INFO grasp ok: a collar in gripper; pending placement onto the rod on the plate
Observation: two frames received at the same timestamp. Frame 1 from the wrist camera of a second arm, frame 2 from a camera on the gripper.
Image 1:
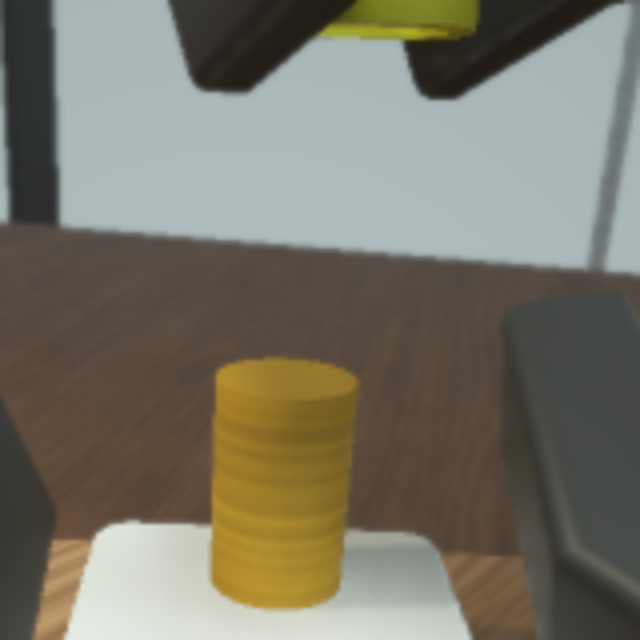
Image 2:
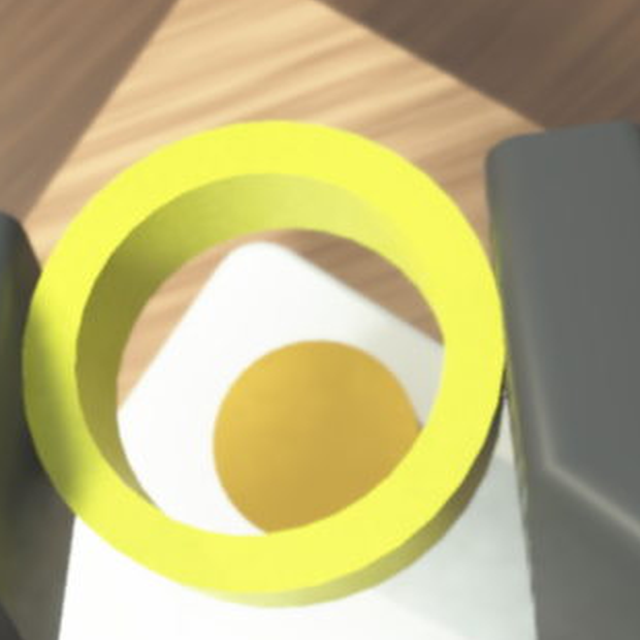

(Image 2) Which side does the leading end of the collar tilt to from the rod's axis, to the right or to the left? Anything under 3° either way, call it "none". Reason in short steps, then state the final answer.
Leading end at (281, 387)
10 mm back along its center line: (253, 345)
If it were straight, that would be at (251, 353)
The difference has a component of 2.0 px to the right
At about 16.99 px/mm, that's 2.0 / 16.99 = 0.1 mm
Its tail end leans asin(0.1 / 10) = 1° that way, so its leading end points to the left
Answer: none

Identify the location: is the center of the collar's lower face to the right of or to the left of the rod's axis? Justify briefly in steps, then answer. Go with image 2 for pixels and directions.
Leading end at (281, 387), rod at (313, 440)
Gap along the axis ≈ 44.7 mm
Pushed straight on, it lands at (362, 482)
Its miss has a component of 48.5 px to the right
Scale that way ≈ 10.41 px/mm
Offset = 48.5 / 10.41 = 4.7 mm
Answer: right

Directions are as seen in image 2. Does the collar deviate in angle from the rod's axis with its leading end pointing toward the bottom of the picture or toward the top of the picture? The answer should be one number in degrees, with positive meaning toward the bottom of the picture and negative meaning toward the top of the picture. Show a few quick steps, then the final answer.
Leading end at (281, 387)
10 mm back along its center line: (253, 345)
If it were straight, that would be at (251, 353)
The difference has a component of 8.0 px toward the top of the picture
At about 16.84 px/mm, that's 8.0 / 16.84 = 0.5 mm
Its tail end leans asin(0.5 / 10) = 3° that way, so its leading end points toward the bottom of the picture
Answer: 3

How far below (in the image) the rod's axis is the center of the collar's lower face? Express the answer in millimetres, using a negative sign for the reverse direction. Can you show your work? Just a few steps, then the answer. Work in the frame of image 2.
Leading end at (281, 387), rod at (313, 440)
Gap along the axis ≈ 44.7 mm
Pushed straight on, it lands at (362, 482)
Its miss has a component of 42.8 px toward the bottom of the picture
Scale that way ≈ 10.36 px/mm
Offset = 42.8 / 10.36 = 4.1 mm
Answer: 4.1

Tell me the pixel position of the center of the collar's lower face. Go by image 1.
(358, 32)

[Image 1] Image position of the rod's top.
(287, 378)

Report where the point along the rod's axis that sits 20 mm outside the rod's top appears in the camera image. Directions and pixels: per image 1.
(295, 233)

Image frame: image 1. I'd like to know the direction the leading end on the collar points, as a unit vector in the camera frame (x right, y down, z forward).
[-0.02, 0.93, 0.37]

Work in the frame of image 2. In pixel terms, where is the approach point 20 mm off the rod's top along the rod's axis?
(276, 401)

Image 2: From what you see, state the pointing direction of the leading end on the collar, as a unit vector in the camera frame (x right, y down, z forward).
[0.18, 0.23, 0.96]

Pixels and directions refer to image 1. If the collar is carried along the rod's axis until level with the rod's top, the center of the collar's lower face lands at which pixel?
(331, 381)

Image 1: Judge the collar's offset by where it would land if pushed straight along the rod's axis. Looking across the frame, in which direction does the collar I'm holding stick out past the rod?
To the right.

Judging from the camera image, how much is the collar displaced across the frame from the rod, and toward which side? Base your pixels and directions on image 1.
6.2 mm toward the right
